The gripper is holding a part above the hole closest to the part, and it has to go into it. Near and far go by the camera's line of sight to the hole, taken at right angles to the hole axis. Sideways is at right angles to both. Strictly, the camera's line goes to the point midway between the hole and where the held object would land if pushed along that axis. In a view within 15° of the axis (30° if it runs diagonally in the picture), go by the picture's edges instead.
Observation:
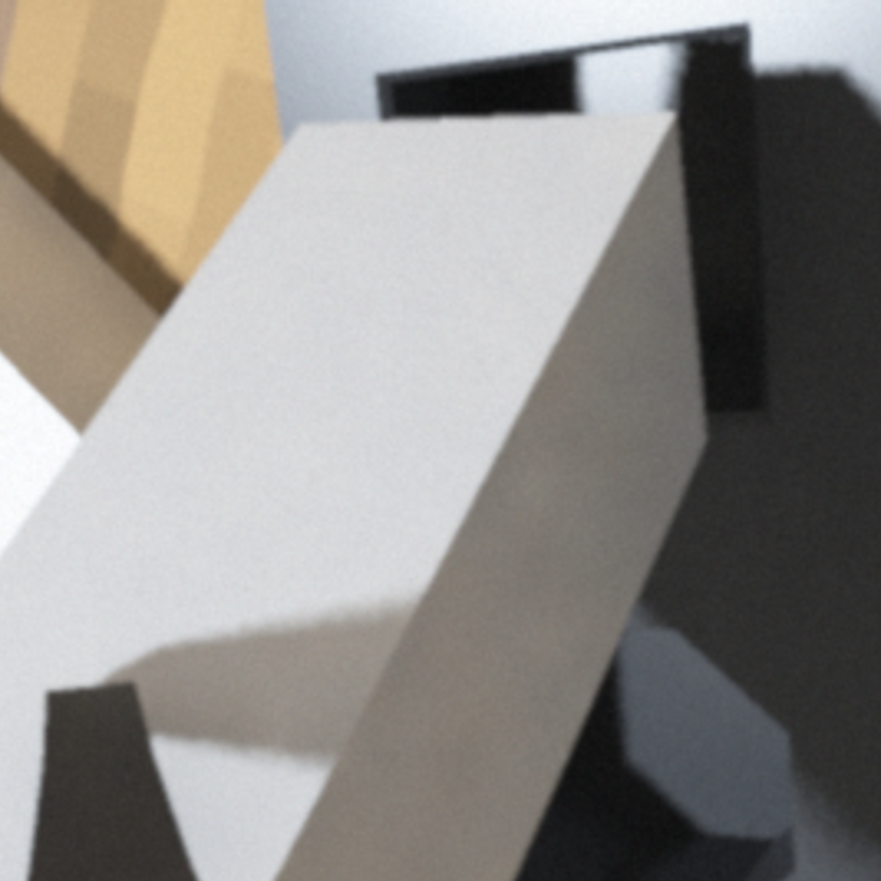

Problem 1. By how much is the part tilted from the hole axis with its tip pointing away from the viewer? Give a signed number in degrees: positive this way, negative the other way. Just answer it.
-9
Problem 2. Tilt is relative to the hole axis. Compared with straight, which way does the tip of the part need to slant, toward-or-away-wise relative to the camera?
Away from the camera
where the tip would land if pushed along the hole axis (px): (570, 245)
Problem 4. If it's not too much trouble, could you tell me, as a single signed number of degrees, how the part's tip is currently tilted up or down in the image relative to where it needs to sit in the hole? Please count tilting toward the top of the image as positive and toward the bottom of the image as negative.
+19°
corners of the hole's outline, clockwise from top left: (385, 83), (739, 35), (758, 414), (423, 424)
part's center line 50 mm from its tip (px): (278, 690)
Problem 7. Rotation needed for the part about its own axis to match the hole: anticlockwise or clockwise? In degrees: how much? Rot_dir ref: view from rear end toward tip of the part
anticlockwise, 5°
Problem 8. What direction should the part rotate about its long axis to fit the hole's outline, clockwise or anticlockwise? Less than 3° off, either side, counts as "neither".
anticlockwise
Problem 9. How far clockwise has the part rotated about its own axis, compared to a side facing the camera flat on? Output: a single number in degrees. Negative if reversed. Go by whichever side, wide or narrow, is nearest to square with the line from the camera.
-32
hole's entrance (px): (568, 246)
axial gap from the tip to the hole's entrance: 14.9 mm
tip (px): (505, 284)
